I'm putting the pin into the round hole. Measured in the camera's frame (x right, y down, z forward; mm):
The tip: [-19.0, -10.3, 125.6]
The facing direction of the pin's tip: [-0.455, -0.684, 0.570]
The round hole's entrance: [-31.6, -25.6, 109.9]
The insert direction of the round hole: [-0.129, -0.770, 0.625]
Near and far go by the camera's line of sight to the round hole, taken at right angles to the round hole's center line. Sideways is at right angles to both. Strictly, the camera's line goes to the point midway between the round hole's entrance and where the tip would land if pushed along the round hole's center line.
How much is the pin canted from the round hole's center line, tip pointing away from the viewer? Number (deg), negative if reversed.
4
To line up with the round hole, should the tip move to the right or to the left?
left
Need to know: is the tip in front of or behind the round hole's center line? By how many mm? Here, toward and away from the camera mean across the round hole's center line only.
behind, 19.4 mm
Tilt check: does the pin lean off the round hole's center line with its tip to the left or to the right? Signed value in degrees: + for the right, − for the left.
-19
